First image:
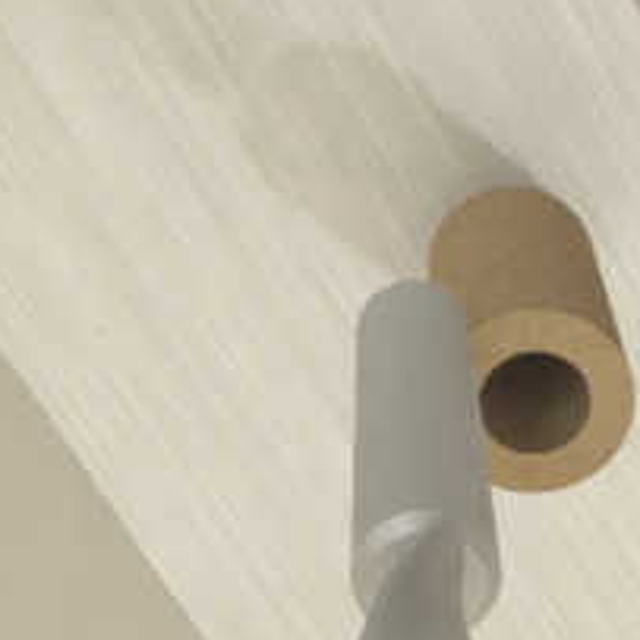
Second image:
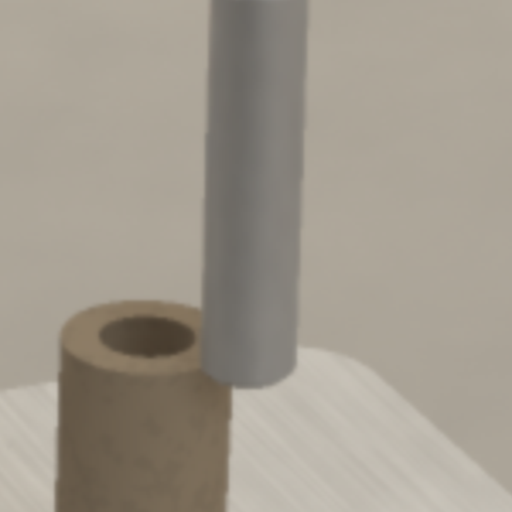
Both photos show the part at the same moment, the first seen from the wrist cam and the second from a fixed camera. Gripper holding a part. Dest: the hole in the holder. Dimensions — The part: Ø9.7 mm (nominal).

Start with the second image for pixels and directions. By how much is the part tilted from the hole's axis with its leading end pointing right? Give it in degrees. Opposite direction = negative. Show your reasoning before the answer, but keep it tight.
Leading end at (247, 372)
30 mm back along its center line: (256, 94)
If it were straight, that would be at (260, 95)
The difference has a component of 4.7 px left
At about 10.19 px/mm, that's 4.7 / 10.19 = 0.5 mm
Its back end leans asin(0.5 / 30) = 1° that way, so its leading end points right
Answer: +1
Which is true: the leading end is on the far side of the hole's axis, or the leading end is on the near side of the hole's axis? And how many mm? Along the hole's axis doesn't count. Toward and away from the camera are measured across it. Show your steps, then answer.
The second image: leading end at (247, 372), hole at (147, 336)
The first image: leading end at (412, 327), hole at (534, 403)
Let g be the gap along the axis, d the offset away from the second image's camera, and s the offset to the right in the second image
s ≈ 10.3 mm
In the second image it looks -3.2 mm out along the axis: 0.91 g + 0.42 d - 0.01 s = -3.2
In the first image it looks -8.2 mm out along the axis: 0.43 g + 0.9 d - 0.1 s = -8.2
Solving: g = 0.4 mm, d = -8.1 mm
Answer: near side, 8.1 mm
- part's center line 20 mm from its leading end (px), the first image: (418, 428)
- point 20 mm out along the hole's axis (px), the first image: (553, 512)
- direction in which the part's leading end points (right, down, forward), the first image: [-0.02, -0.35, 0.94]
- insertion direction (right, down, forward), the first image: [-0.01, -0.35, 0.94]
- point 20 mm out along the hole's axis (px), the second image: (154, 155)
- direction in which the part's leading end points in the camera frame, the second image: [-0.04, 0.94, 0.33]
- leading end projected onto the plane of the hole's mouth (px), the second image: (247, 374)
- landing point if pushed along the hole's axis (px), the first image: (412, 326)
